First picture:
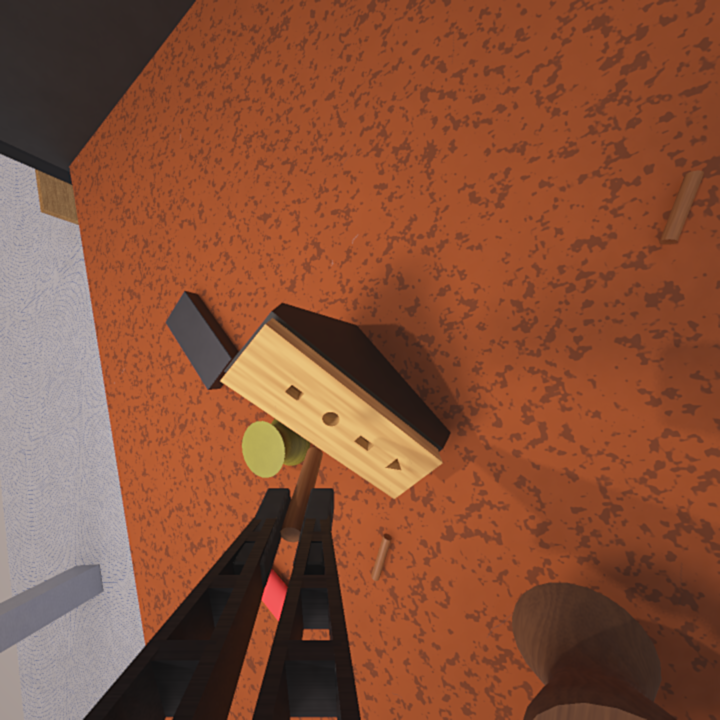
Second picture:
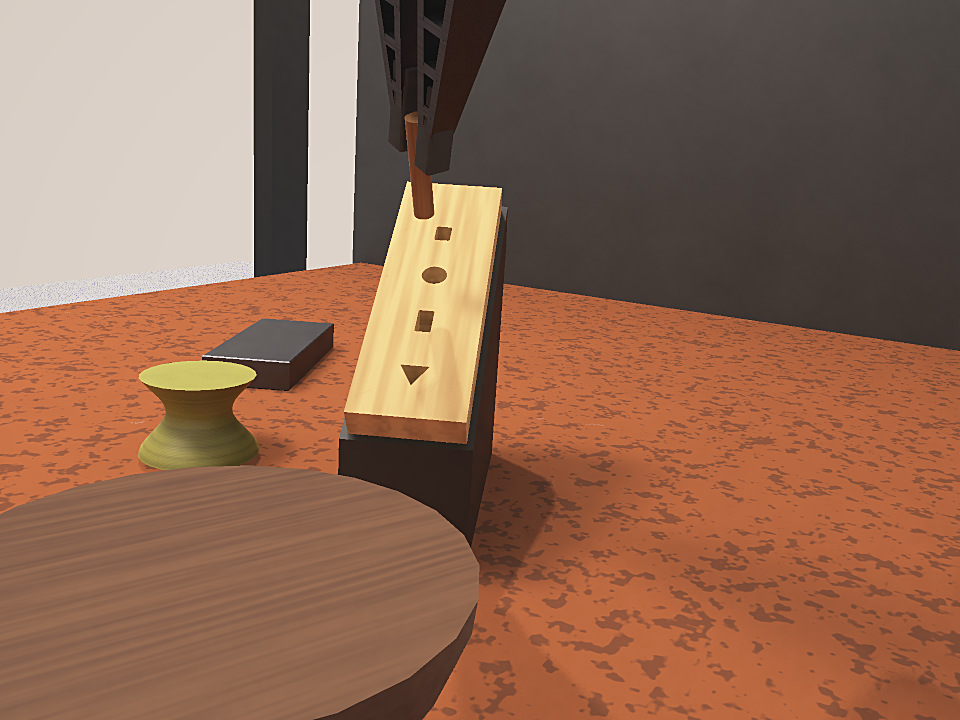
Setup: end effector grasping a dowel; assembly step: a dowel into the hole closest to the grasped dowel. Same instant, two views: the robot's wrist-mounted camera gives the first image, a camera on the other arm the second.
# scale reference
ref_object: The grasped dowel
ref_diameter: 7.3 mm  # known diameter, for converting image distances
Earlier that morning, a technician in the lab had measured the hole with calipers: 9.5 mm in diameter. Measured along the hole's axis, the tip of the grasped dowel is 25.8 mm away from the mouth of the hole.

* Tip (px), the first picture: [315, 453]
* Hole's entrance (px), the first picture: [330, 419]
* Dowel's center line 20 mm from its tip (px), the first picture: [304, 490]
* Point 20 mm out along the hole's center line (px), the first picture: [326, 444]
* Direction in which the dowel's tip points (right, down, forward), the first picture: [0.06, -0.39, 0.92]
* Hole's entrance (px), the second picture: [434, 275]
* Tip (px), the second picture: [424, 213]
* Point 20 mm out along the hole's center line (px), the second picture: [432, 233]
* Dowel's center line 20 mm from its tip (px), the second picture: [419, 164]
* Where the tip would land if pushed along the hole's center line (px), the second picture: [427, 268]
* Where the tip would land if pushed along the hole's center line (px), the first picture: [322, 419]
